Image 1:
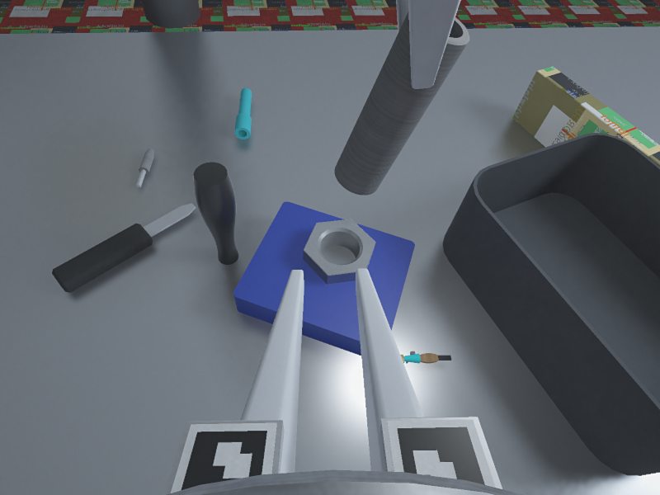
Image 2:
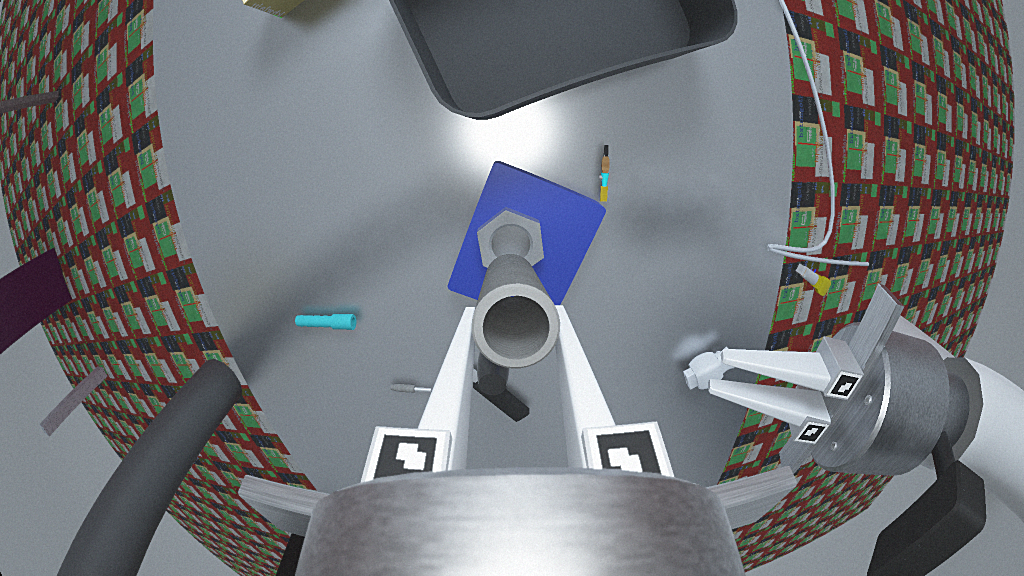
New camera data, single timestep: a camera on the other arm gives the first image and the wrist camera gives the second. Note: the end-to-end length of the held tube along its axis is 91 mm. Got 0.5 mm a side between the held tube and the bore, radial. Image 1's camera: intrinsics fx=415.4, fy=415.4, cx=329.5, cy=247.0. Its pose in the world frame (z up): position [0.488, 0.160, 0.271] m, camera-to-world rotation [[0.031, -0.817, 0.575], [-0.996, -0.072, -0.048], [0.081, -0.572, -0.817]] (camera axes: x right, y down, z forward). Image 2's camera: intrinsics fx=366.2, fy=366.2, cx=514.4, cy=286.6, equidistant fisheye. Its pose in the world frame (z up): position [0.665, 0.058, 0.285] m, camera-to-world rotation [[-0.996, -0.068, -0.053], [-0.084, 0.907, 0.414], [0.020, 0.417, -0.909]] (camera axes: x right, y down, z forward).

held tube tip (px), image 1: (356, 176)
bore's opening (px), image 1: (340, 245)
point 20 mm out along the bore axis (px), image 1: (343, 228)
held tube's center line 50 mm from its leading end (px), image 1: (395, 106)
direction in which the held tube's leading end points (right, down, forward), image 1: [-0.32, 0.54, 0.78]
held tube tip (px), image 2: (510, 278)
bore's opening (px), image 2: (510, 245)
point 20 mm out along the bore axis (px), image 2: (511, 254)
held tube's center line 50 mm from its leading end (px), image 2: (512, 298)
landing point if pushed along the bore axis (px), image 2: (509, 241)
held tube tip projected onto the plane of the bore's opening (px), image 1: (344, 244)
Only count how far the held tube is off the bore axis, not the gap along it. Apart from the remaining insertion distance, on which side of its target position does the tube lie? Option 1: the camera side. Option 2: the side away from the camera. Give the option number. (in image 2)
1
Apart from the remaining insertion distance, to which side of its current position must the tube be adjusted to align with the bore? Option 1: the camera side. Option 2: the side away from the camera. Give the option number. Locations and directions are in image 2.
2
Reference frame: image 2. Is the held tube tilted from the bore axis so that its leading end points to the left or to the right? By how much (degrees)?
left, 1°
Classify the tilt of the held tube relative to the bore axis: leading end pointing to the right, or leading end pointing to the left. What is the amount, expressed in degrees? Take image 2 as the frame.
left, 1°
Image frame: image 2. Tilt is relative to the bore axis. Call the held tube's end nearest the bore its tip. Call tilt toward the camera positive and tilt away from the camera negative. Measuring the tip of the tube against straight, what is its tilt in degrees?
-14°
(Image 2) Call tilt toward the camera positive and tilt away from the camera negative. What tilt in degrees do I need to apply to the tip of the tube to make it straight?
+14°
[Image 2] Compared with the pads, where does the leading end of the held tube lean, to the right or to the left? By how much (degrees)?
left, 2°
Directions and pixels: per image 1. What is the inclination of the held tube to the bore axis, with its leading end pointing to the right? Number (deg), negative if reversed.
-14
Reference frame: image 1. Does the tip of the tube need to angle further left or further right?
Further right
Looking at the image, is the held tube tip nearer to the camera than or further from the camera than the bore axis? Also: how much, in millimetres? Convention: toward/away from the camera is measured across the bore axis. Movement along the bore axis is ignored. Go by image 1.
further, 1.6 mm
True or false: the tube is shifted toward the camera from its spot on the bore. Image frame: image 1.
False
